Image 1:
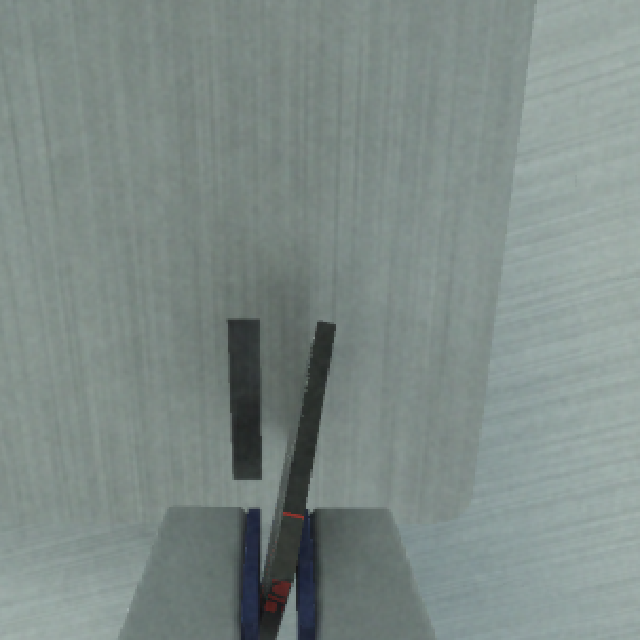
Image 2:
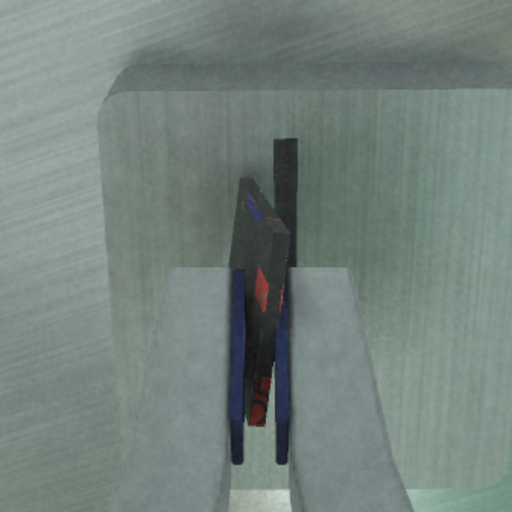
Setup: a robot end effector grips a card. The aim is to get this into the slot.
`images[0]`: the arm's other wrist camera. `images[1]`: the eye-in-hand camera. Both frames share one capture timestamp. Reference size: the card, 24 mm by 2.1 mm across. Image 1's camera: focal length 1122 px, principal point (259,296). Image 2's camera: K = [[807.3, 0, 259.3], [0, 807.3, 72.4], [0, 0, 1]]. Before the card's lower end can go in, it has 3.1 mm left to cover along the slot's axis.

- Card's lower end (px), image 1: (310,386)
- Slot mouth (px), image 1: (245,403)
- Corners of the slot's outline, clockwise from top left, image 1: (227,318), (259,318), (262,479), (233,479)
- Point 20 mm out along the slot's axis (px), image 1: (240,520)
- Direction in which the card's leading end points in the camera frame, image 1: [0.17, -0.73, 0.67]
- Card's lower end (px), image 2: (236,251)
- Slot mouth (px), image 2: (285,212)
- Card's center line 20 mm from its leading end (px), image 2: (255,296)
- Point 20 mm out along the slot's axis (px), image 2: (289,281)
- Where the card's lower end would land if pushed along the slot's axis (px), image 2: (237,241)
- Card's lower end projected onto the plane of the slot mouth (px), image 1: (310,369)
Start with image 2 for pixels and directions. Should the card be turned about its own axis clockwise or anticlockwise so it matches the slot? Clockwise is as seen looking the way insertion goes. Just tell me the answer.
Anticlockwise
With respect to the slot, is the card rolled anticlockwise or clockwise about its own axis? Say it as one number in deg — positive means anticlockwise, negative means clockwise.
-9
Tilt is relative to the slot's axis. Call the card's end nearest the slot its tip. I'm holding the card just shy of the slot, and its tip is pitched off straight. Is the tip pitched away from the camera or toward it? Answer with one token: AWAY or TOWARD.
AWAY
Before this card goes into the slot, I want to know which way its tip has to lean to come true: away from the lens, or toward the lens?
Toward the lens
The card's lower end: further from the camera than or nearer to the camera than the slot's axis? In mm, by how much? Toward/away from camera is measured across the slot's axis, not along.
Further, 5.3 mm
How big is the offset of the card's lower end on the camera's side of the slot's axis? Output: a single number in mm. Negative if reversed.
-5.3
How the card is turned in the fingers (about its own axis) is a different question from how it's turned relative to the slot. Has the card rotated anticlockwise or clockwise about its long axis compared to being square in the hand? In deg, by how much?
Clockwise, 7 degrees
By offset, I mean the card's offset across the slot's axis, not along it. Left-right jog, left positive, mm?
-7.8 mm
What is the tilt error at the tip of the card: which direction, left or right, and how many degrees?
Left, 9°
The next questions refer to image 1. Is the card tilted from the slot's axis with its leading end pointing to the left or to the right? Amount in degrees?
Right, 9 degrees
